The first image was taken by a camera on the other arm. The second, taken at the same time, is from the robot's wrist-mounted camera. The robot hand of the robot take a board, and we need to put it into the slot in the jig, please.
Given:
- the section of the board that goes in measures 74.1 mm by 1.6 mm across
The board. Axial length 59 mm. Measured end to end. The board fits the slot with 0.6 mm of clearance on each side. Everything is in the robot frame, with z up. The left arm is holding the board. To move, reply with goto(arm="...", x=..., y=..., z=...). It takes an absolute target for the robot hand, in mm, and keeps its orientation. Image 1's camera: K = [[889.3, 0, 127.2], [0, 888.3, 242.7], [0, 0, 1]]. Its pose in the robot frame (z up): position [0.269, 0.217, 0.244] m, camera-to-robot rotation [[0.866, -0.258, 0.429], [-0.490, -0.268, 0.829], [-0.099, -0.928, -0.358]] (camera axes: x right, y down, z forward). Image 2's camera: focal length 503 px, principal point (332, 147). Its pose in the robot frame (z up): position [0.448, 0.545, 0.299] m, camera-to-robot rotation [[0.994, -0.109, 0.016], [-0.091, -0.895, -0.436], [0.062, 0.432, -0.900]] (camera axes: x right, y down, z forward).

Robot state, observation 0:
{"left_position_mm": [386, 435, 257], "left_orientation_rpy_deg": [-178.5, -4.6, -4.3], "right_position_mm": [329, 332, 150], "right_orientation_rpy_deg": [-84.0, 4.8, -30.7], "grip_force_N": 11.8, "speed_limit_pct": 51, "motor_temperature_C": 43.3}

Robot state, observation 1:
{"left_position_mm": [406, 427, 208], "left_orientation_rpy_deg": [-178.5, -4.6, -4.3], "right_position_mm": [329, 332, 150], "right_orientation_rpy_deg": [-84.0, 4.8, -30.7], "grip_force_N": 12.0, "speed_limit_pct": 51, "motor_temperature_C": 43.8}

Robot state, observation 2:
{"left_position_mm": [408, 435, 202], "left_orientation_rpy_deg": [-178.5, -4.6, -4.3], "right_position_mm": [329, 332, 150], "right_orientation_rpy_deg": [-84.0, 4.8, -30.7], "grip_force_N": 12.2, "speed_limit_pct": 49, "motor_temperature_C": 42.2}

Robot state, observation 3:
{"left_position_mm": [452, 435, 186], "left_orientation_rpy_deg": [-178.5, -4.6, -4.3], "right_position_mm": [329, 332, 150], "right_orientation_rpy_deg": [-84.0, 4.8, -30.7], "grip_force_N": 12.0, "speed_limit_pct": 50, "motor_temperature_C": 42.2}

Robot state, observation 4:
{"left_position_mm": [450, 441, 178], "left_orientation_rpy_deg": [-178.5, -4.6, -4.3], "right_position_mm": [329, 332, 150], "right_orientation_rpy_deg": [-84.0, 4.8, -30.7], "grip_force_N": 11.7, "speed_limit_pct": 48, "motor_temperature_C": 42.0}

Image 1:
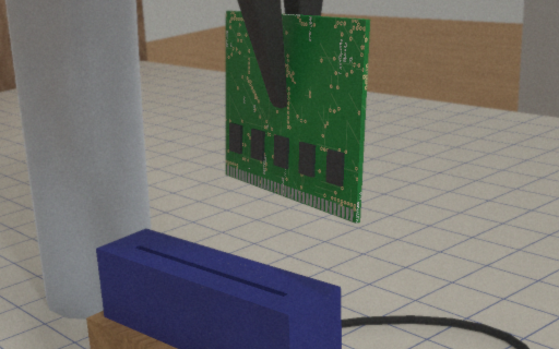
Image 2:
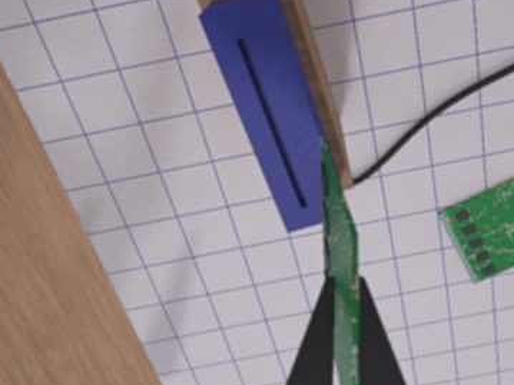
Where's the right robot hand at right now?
[329, 332, 150]

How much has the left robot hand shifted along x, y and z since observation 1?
[44, 14, -30]

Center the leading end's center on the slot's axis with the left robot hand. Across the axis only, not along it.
goto(arm="left", x=435, y=470, z=178)
